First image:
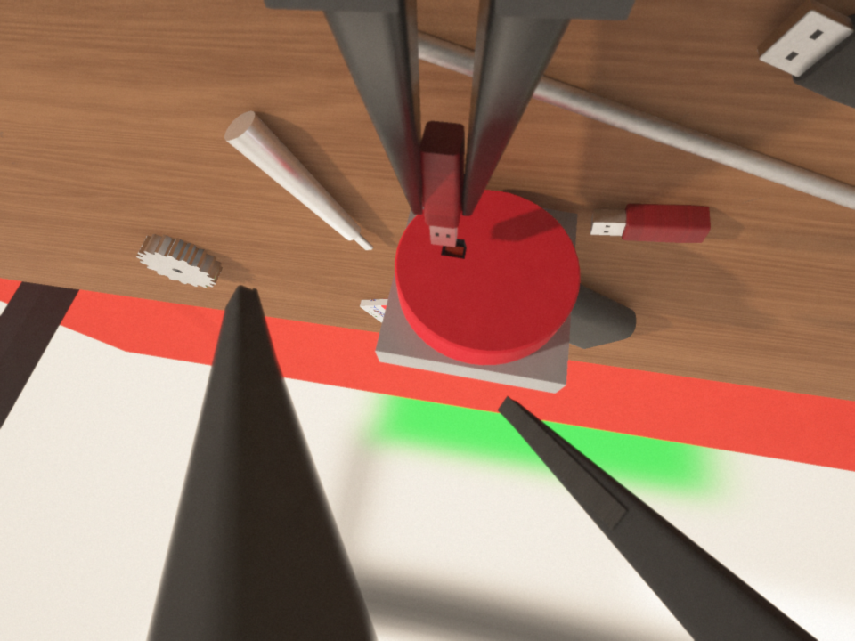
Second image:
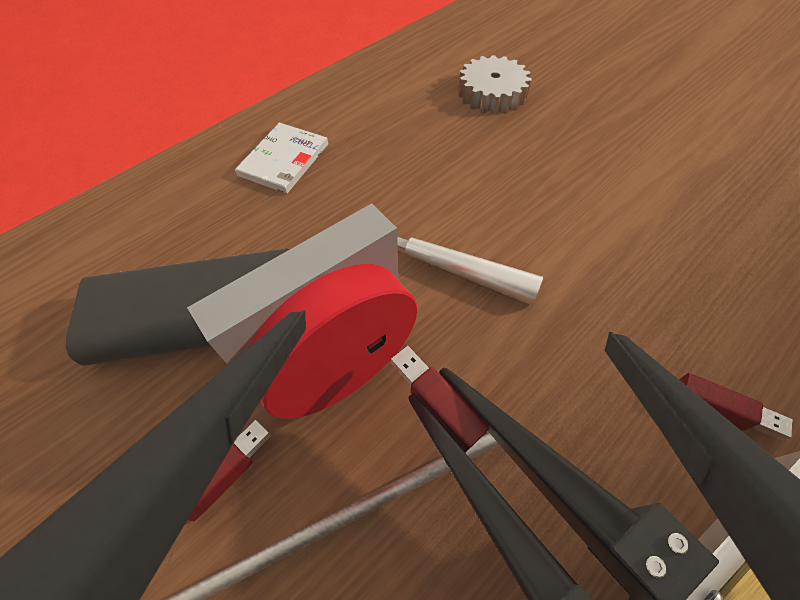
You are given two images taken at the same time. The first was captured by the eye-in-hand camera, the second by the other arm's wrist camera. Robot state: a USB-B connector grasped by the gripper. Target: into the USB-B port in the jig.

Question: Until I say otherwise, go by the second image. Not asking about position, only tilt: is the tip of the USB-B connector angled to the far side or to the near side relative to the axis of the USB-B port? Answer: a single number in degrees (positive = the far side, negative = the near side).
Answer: -4
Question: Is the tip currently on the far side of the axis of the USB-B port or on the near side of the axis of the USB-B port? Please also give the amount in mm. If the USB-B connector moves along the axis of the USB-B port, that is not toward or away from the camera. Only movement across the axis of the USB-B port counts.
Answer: Near side, 1.4 mm
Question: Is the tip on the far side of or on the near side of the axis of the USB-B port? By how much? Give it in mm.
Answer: Near side, 1.4 mm
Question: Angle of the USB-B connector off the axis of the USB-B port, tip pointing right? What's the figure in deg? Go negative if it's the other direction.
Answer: -2
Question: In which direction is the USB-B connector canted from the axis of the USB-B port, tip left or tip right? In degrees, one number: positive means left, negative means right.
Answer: 2
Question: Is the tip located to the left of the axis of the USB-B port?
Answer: No
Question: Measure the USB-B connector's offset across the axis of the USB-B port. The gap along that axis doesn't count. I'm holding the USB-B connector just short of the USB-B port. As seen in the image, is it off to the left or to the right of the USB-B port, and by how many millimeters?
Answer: To the right, 3.8 mm
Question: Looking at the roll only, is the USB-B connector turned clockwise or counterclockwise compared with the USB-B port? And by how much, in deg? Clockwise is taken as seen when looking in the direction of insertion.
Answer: 0°
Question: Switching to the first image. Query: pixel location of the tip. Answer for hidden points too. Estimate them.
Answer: [444, 236]
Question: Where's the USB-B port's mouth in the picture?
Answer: [454, 247]
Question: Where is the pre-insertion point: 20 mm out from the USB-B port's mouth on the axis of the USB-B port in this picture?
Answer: [457, 213]
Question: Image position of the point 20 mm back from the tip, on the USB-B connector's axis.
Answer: [443, 195]
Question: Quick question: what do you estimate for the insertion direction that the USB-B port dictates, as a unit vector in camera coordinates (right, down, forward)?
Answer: [-0.02, 0.38, 0.93]
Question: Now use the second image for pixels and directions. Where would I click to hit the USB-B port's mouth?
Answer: [377, 344]
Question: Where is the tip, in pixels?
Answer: [398, 355]
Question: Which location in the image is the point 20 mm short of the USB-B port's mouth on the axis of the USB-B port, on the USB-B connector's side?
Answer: [409, 384]
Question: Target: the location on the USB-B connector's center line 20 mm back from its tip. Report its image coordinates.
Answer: [436, 396]
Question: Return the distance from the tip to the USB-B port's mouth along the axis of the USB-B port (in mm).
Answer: 9.4 mm
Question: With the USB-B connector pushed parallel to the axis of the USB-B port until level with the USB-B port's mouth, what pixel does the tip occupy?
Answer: [383, 337]
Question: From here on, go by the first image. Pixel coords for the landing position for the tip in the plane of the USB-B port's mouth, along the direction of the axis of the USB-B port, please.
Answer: [444, 251]
